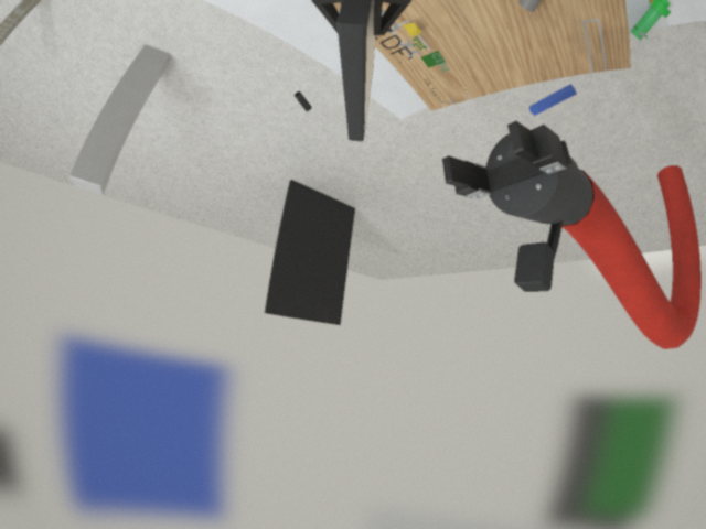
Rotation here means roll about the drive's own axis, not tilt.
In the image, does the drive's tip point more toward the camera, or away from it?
Away

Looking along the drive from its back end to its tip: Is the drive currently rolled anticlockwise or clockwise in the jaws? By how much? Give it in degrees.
7° clockwise

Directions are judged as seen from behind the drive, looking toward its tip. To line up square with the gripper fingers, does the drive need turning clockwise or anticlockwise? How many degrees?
7° anticlockwise

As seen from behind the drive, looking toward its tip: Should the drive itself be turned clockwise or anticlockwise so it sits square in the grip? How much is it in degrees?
7° anticlockwise

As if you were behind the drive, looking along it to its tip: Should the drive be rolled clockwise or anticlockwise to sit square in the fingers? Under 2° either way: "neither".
Anticlockwise
